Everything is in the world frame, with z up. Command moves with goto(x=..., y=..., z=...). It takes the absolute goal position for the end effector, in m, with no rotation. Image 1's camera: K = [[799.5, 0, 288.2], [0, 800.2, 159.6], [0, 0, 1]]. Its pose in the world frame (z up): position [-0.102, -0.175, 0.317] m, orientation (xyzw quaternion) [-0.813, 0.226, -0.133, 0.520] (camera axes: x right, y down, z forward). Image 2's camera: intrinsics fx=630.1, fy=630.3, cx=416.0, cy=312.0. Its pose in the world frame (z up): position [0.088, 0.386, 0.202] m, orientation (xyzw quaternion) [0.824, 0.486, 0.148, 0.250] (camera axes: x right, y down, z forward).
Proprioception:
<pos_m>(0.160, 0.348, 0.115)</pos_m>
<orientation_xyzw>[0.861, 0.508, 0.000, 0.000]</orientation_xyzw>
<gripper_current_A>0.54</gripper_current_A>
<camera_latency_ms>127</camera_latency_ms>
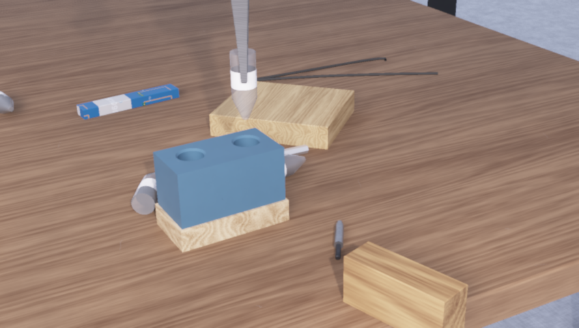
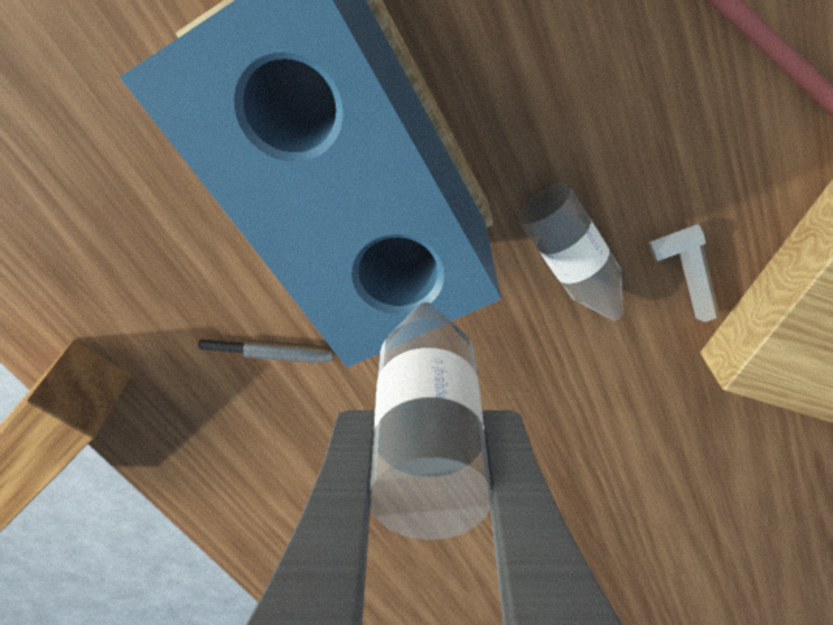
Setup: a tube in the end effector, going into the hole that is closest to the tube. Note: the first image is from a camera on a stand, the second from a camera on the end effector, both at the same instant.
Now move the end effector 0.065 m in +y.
goto(x=0.160, y=0.413, z=0.115)
